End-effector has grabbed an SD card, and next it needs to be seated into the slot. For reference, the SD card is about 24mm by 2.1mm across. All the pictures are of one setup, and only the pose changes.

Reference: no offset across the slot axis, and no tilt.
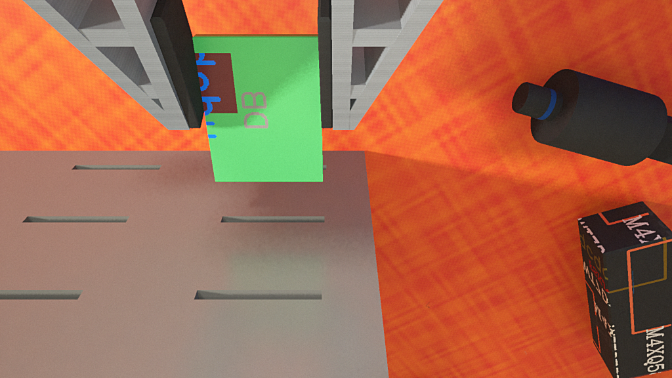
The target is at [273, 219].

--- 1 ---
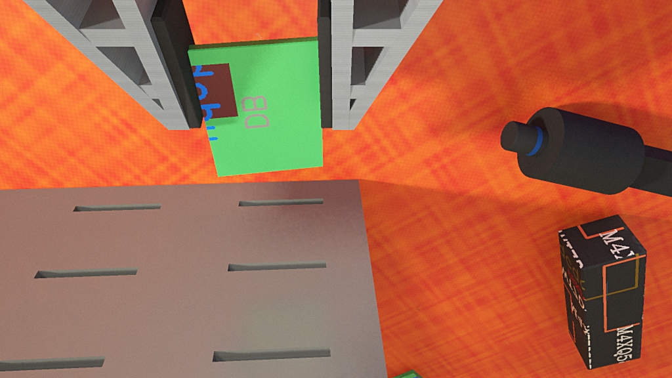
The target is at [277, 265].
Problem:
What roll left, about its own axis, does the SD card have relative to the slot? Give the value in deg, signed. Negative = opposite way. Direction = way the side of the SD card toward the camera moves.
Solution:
-6
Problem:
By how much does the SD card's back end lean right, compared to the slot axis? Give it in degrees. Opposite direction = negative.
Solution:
-1
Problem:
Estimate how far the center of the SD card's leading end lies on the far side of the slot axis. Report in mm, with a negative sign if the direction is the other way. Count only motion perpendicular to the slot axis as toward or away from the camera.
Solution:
7.8
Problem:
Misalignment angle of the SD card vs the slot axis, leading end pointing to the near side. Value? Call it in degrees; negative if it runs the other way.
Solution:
-8
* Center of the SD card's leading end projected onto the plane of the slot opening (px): [278, 243]

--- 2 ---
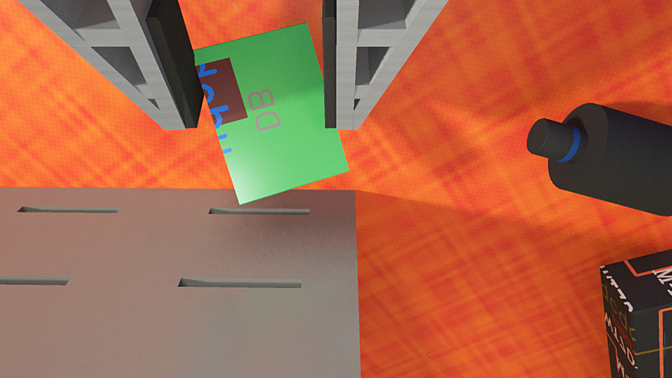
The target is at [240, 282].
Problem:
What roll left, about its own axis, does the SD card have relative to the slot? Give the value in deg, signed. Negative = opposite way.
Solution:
-18
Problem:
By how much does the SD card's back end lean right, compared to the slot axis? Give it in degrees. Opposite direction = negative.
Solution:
-12
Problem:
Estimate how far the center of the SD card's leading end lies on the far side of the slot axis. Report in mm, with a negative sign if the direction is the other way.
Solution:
12.7
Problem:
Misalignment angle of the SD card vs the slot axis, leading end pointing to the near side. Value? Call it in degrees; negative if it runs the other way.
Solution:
27
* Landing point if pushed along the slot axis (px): [298, 237]

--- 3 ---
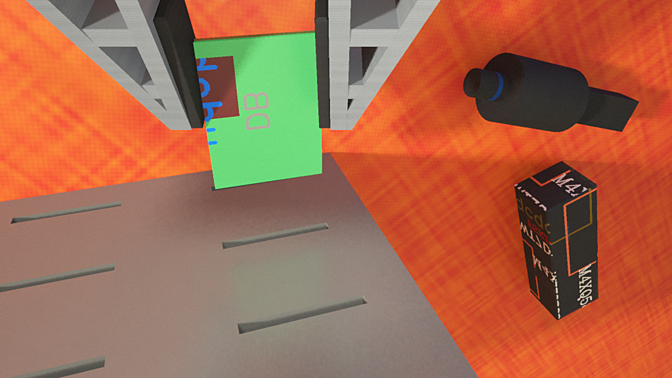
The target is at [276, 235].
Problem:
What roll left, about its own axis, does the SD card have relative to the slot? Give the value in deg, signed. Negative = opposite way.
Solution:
1
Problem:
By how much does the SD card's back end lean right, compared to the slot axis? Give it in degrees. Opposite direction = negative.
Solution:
1
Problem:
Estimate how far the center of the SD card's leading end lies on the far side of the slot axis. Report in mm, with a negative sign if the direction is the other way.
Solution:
5.8
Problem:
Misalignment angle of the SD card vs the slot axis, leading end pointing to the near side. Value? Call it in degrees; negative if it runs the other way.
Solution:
-1
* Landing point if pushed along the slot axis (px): [272, 220]

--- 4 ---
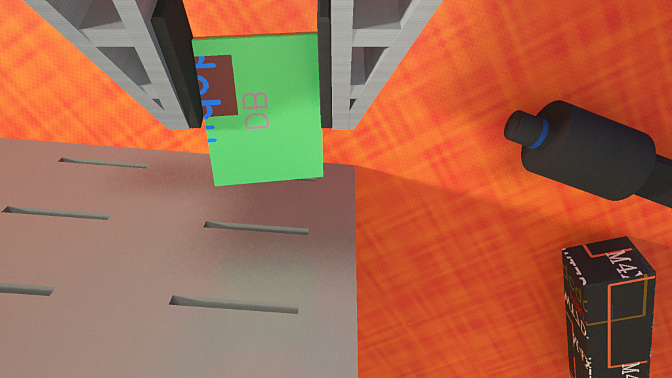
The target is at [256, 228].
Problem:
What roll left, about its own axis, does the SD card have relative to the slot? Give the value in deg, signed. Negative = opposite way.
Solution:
-11
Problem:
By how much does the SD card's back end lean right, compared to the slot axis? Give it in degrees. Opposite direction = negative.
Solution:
-4
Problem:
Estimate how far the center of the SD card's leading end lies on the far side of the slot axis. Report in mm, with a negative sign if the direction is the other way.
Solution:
1.3
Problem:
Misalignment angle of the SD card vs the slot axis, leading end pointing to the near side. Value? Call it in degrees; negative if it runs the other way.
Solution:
0
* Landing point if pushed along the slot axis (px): [269, 224]

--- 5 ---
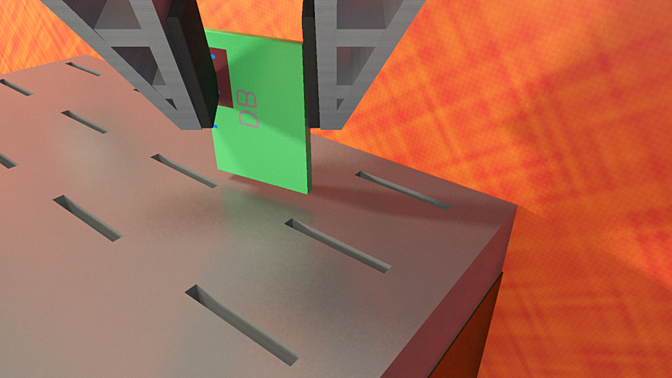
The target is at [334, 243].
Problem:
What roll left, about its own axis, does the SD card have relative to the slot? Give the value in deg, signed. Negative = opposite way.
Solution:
-11
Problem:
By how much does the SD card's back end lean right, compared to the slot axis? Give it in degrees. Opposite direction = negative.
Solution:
0
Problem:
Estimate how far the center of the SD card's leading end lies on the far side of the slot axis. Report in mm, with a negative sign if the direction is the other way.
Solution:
20.8
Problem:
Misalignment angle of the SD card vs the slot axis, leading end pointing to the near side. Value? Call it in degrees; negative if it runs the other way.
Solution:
0
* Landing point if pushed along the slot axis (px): [264, 190]

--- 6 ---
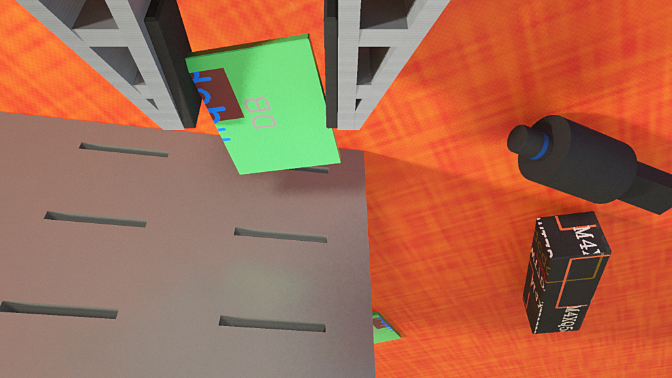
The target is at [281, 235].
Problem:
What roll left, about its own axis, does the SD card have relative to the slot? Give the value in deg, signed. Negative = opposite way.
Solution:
1
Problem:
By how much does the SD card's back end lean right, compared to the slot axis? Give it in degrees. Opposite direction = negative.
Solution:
-19
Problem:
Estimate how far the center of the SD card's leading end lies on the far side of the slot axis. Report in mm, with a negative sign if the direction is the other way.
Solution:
3.5
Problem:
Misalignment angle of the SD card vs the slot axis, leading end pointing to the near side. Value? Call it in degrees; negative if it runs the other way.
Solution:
1
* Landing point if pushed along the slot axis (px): [283, 224]

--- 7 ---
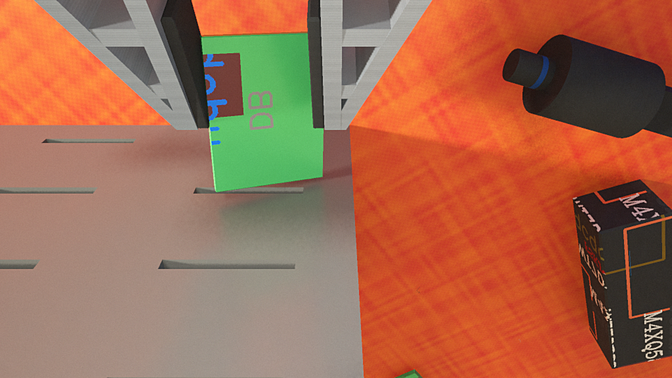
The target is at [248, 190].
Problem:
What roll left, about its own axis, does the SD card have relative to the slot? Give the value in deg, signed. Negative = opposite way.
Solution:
-21
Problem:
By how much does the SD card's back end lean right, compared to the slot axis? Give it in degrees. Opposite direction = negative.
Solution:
3
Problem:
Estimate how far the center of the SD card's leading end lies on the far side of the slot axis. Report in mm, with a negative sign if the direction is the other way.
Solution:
-0.9
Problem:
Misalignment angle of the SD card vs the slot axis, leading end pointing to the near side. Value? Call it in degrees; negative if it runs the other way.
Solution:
5
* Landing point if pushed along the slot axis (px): [270, 190]
